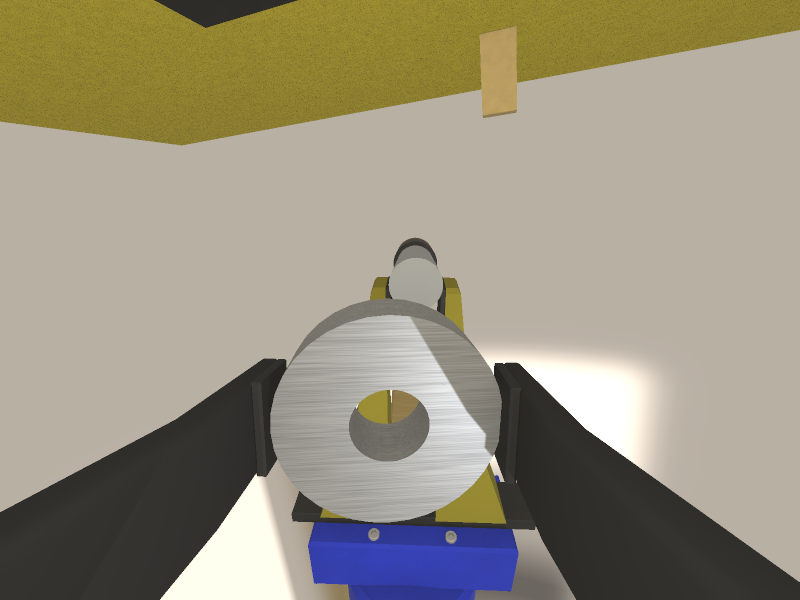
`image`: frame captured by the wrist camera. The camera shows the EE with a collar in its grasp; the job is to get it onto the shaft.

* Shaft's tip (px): [415, 285]
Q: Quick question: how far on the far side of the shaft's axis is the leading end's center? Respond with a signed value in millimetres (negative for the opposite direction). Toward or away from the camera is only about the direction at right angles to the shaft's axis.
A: +24
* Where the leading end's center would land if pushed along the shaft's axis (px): [392, 355]
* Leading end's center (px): [386, 393]
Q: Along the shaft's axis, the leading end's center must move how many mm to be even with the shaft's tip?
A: Can't tell exactly from nearly end-on: roughly 20 to 32 mm. A look from the side would help.
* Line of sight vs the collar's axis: 29°
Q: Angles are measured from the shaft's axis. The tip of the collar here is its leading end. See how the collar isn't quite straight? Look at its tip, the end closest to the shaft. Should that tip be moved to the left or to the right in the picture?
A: Right
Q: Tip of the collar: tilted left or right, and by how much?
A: Left by 7°
